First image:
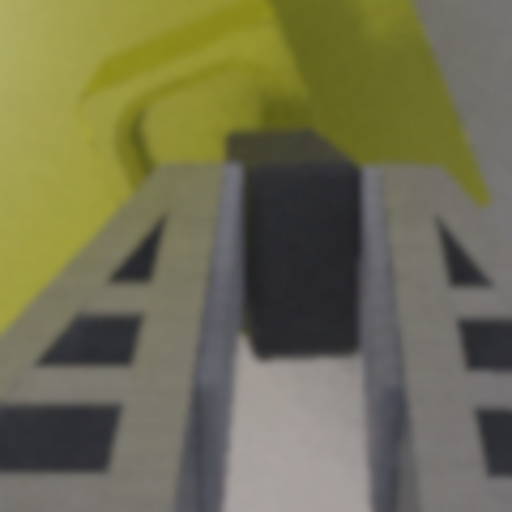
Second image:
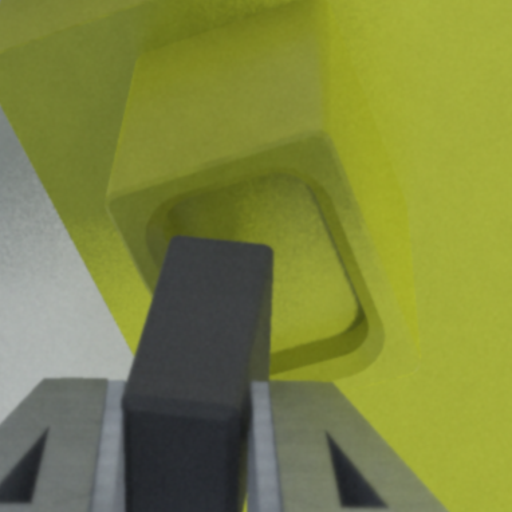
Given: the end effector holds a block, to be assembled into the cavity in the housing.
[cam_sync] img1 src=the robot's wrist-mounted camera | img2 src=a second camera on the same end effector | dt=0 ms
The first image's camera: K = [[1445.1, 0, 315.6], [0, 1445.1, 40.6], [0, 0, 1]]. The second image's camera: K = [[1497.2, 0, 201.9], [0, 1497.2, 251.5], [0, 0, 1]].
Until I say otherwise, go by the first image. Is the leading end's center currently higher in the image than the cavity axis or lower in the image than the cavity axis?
lower
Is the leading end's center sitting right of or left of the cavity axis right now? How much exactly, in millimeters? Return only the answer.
right, 4 mm
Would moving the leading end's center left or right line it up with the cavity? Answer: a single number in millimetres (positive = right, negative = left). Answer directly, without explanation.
-4
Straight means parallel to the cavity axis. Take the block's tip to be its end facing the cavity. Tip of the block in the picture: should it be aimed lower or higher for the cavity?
higher
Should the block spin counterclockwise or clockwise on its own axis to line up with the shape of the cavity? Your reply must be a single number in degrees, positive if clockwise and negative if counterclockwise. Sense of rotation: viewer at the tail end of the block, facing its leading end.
-22
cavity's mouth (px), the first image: (229, 190)
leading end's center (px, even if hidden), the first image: (270, 212)
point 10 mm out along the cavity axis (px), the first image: (230, 216)
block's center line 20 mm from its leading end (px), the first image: (307, 262)
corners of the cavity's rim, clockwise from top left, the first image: (117, 119), (255, 62), (338, 260), (202, 316)
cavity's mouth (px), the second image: (267, 288)
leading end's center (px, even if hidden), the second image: (222, 306)
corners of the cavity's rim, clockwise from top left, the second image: (149, 218), (301, 171), (379, 355), (236, 394)
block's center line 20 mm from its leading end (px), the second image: (180, 476)
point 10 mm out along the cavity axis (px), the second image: (263, 360)
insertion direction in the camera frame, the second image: [0.06, -0.56, 0.83]
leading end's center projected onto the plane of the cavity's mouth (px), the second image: (224, 276)
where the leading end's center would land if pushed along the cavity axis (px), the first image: (269, 201)
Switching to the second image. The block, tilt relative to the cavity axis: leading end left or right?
right
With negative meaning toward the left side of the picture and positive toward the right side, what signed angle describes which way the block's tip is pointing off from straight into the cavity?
+6°
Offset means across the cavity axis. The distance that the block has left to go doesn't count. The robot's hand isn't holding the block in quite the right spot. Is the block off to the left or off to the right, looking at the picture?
It's off to the left.
